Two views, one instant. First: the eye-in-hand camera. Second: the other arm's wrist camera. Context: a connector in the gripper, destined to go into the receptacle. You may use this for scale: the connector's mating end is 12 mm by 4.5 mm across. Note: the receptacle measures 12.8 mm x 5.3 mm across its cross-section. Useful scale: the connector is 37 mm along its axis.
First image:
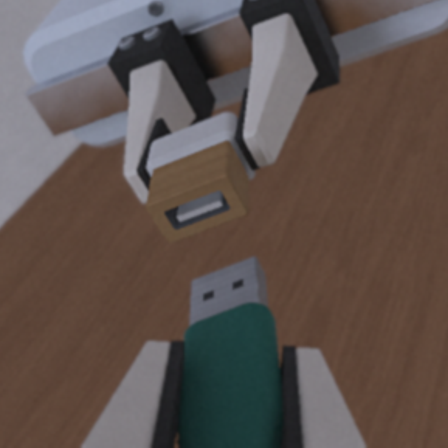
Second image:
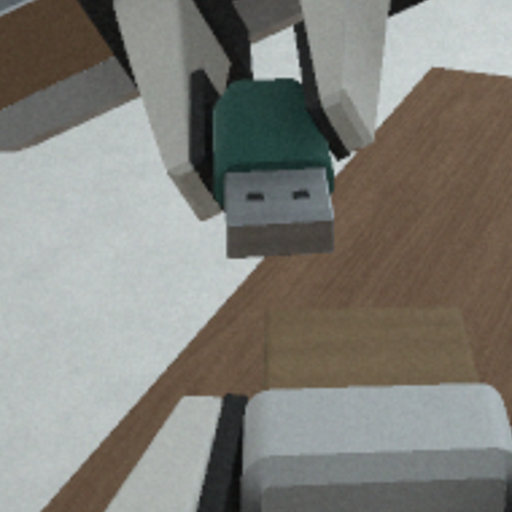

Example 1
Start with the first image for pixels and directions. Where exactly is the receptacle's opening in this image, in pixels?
(197, 210)
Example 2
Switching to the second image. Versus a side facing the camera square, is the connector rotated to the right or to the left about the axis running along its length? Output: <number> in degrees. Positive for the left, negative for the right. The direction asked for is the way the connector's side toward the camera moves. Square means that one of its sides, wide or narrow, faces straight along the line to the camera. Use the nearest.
-5.5
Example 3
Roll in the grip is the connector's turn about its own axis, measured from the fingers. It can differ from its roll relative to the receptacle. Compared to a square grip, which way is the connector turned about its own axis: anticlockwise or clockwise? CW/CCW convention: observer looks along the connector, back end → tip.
Anticlockwise
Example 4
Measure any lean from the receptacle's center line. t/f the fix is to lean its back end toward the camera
false
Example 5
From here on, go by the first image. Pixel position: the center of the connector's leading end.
(228, 277)
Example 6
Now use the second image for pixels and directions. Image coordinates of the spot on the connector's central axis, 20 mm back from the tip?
(271, 155)
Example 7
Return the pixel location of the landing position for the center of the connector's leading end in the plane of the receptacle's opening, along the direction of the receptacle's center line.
(282, 359)
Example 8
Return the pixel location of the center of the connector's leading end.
(281, 239)
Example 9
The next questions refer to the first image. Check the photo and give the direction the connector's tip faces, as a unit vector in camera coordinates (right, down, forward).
[-0.06, -0.39, 0.92]
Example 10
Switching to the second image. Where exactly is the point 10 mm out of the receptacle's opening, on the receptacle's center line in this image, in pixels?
(354, 298)
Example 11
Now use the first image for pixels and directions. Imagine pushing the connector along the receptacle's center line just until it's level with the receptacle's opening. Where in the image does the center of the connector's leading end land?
(231, 198)
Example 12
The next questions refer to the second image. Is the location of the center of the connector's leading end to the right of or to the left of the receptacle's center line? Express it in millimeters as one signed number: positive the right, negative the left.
-7.4
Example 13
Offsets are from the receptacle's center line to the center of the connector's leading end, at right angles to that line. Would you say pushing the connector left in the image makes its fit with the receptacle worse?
Yes
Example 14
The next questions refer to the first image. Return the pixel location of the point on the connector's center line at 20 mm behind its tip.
(230, 366)
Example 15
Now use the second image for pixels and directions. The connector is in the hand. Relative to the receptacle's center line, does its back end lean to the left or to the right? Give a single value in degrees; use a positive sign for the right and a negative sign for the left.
-2.9
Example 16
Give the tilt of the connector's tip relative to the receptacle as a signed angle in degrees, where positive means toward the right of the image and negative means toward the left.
+2.9°
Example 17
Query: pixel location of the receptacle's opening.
(361, 356)
